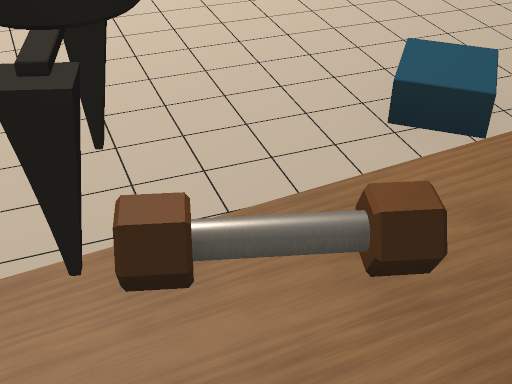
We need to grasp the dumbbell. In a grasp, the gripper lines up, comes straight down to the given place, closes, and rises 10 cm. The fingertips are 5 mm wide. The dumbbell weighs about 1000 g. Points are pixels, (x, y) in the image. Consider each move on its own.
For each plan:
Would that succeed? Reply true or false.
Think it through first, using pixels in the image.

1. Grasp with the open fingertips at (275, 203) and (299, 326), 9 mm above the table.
Way in: clear.
The fingers overlap it by 27 mm from their tips.
Width at the pads: 23 mm
Once gripped, the pads press on it head-on.
Weight: about 1000 g
Center of mass: (279, 235), 4 mm horizontally from the middle of where it's gripped
The pads can hold that.
Answer: true

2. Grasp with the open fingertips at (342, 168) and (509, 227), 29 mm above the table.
Way in: clear.
The fingers overlap it by 2 mm from their tips.
They meet a corner or a slope.
That's too steep for friction to hold.
Answer: false

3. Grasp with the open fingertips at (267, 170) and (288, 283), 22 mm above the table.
Way in: clear.
The fingers overlap it by 13 mm from their tips.
Width at the pads: 23 mm
Once gripped, the pads press on it head-on.
Weight: about 1000 g
Center of mass: (279, 235), 0 mm horizontally from the middle of where it's gripped
The pads can hold that.
Answer: true
